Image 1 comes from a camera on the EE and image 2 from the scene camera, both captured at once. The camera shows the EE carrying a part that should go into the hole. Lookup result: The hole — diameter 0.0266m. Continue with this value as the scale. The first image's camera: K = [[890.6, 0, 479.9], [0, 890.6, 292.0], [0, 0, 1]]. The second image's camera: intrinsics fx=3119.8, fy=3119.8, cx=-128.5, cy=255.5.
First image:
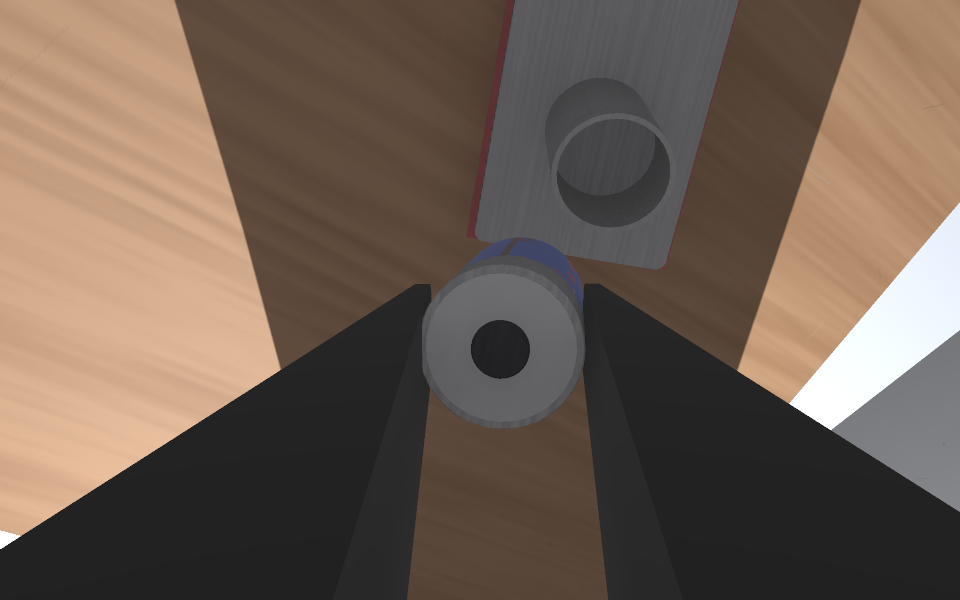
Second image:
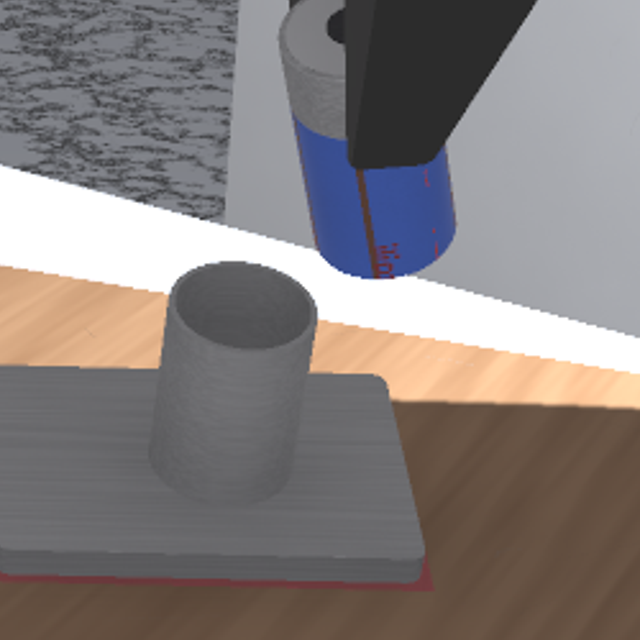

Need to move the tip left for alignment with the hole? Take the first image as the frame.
no
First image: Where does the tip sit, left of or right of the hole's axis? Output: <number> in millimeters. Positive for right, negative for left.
-24.8
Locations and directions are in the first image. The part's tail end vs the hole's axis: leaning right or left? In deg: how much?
left, 1°
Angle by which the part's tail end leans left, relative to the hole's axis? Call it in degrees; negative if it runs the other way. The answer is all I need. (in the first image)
1
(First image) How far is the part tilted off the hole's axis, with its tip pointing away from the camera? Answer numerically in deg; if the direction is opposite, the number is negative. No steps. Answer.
17
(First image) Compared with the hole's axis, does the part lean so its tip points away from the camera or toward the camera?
away
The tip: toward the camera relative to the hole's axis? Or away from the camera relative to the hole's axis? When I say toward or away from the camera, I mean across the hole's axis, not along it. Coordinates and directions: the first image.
away
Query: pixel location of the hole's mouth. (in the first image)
(613, 174)
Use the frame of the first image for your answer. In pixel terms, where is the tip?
(520, 299)
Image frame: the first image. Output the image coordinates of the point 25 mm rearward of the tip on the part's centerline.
(512, 320)
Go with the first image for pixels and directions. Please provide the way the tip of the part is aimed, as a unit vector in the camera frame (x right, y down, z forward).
[0.11, -0.15, 0.98]
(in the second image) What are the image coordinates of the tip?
(384, 229)
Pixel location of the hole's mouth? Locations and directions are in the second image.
(243, 306)
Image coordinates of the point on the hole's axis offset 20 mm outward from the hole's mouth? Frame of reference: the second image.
(255, 224)
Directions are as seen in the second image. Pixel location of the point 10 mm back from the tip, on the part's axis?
(378, 191)
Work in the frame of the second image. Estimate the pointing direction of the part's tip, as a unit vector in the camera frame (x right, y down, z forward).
[0.22, 0.69, 0.69]
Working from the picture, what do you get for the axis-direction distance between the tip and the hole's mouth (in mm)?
33.5 mm
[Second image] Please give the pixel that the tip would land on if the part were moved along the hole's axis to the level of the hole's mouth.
(359, 370)
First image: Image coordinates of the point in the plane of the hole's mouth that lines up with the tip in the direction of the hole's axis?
(518, 239)
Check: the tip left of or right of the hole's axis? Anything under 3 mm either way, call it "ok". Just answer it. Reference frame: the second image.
right
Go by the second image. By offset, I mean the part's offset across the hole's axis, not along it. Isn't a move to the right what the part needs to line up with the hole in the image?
No
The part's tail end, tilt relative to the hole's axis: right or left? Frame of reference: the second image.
left
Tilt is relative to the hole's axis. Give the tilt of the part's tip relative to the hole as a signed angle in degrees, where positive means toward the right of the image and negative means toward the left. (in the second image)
+14°
